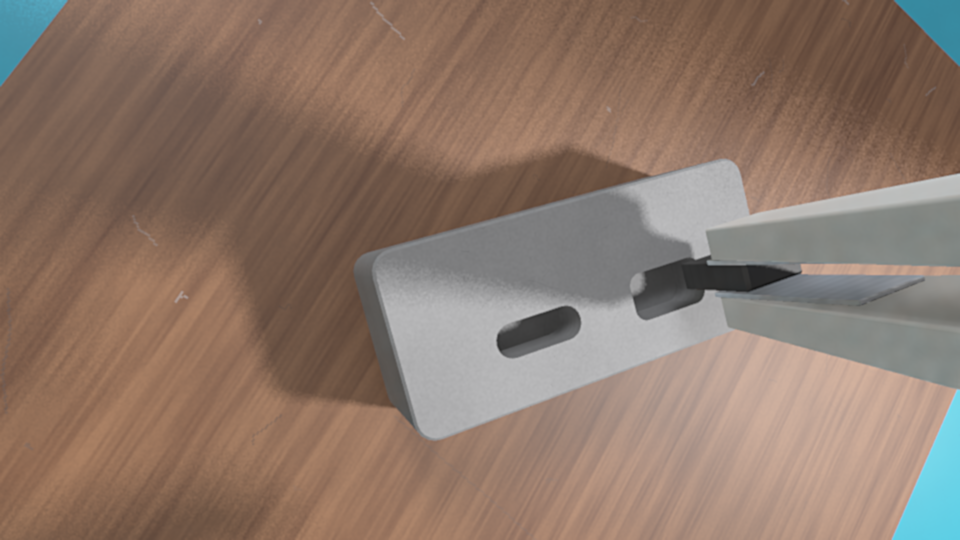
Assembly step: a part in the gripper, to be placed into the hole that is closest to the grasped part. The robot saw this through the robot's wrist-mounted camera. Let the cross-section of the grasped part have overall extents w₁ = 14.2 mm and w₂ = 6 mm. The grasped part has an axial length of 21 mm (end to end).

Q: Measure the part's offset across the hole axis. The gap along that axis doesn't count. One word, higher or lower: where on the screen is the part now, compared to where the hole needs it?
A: higher
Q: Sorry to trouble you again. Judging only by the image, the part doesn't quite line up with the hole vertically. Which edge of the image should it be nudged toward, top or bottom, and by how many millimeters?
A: Bottom, 4.8 mm
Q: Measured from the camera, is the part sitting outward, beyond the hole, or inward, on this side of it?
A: Outward
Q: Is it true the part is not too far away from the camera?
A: No
